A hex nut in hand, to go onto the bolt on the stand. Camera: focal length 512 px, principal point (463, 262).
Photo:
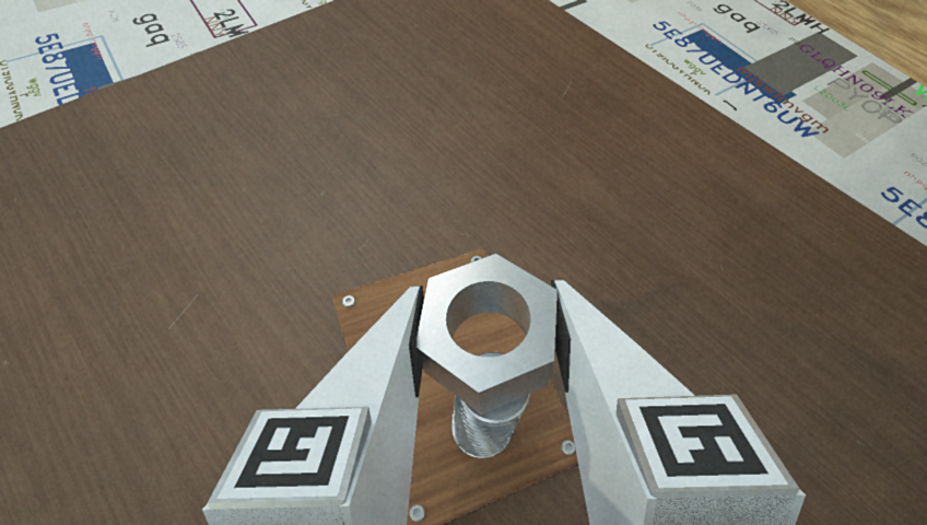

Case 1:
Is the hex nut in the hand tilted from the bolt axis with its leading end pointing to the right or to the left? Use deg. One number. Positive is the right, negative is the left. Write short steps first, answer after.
Leading end at (489, 346)
10 mm back along its center line: (488, 330)
If it were straight, that would be at (493, 330)
The difference has a component of 4.5 px to the left
At about 4.0 px/mm, that's 4.5 / 4.0 = 1.1 mm
Its top leans asin(1.1 / 10) = 6° that way, so its leading end points to the right
So: 6

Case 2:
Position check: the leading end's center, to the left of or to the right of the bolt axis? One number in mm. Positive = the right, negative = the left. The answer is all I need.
-4.0

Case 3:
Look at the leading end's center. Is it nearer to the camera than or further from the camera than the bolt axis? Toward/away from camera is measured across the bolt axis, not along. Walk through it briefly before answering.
Leading end at (489, 346), bolt at (494, 385)
Gap along the axis ≈ 2.8 mm
Pushed straight on, it lands at (488, 350)
Its miss has a component of 31.8 px further from the camera
Scale that way ≈ 3.54 px/mm
Offset = 31.8 / 3.54 = 9.0 mm
So: further
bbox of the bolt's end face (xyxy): [459, 353, 528, 420]
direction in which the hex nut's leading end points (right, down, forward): [0.06, 0.55, 0.84]
